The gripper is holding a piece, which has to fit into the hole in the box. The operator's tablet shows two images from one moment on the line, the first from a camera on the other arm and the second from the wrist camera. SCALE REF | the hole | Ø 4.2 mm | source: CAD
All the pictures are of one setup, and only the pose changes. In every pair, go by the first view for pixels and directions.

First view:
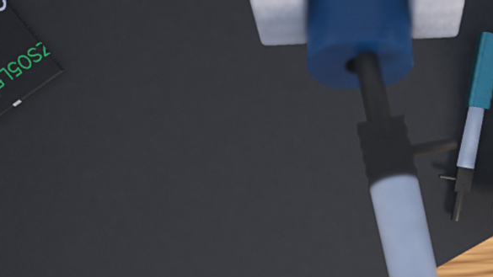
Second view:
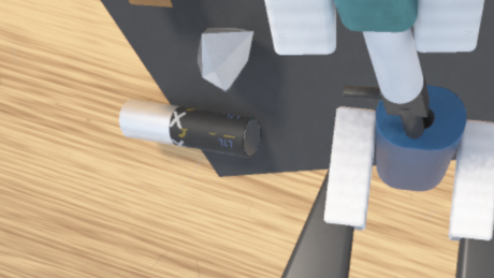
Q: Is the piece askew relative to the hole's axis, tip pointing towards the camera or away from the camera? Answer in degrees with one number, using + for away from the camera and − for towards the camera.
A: -3
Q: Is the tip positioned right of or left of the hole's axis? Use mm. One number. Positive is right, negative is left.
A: 1
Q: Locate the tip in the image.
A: [366, 57]
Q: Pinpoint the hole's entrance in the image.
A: [358, 66]
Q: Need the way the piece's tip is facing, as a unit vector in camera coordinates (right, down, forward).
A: [-0.17, -0.94, 0.31]

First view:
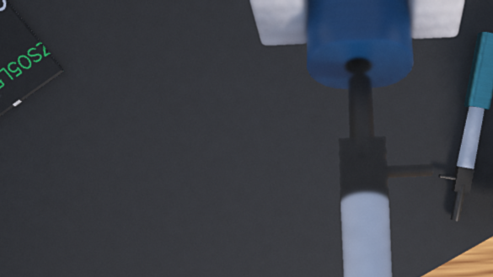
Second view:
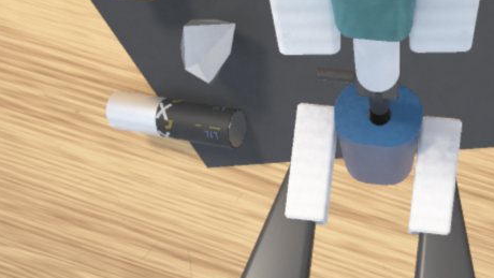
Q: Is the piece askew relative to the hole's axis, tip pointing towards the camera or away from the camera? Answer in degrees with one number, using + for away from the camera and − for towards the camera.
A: 2
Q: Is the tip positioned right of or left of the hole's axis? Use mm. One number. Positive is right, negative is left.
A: 0
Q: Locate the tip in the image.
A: [359, 80]
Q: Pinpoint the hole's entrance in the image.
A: [358, 66]
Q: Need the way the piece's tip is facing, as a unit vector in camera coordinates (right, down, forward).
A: [-0.02, -0.92, 0.39]

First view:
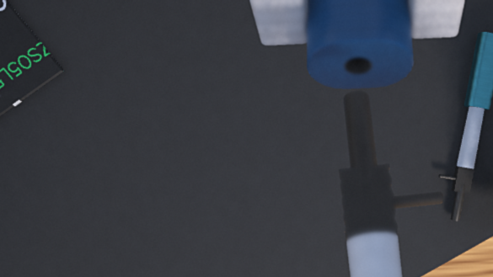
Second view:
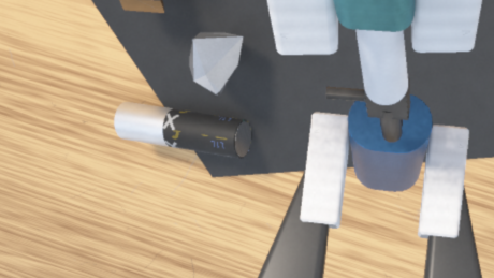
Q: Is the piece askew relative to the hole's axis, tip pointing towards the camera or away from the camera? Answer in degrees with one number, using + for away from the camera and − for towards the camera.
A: -5
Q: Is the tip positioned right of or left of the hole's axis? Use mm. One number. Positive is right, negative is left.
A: 0
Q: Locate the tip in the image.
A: [356, 97]
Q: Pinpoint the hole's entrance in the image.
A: [358, 66]
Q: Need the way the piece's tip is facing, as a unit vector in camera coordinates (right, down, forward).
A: [-0.09, -0.95, 0.29]
